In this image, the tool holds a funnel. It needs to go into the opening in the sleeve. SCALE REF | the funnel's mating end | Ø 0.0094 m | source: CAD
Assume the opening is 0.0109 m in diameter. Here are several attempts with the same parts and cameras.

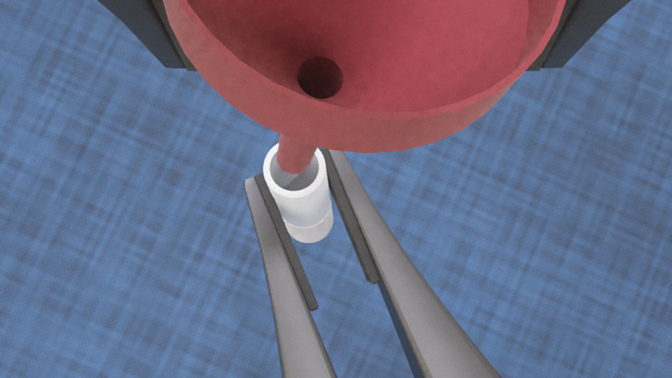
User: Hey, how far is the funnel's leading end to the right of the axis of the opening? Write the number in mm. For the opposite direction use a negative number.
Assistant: 0.4

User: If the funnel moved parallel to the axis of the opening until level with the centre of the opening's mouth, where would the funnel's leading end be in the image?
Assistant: (294, 161)

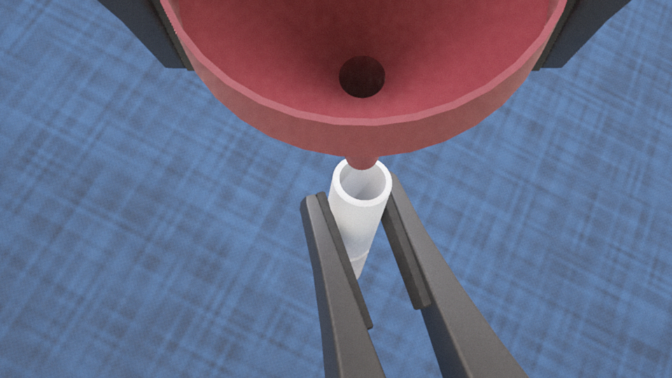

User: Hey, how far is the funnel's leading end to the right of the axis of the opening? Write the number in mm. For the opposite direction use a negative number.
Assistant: -1.8

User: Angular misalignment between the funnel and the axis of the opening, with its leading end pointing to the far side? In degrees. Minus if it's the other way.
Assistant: 15

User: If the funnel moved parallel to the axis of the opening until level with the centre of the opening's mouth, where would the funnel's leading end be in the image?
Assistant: (355, 176)

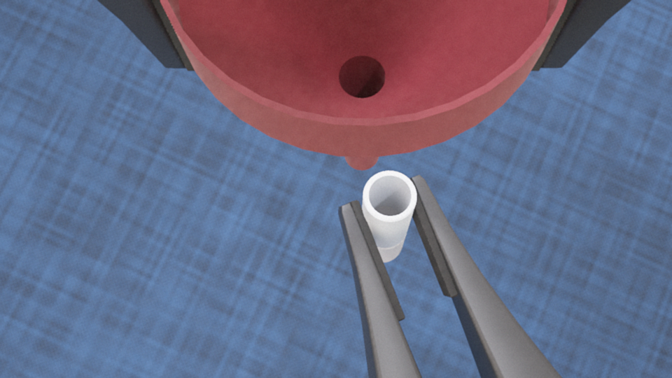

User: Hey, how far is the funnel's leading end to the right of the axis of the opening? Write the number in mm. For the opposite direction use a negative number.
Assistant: -7.7

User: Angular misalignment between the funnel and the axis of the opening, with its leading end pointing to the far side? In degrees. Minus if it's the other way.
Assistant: 2

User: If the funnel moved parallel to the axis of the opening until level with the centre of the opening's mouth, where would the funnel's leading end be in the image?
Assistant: (359, 194)
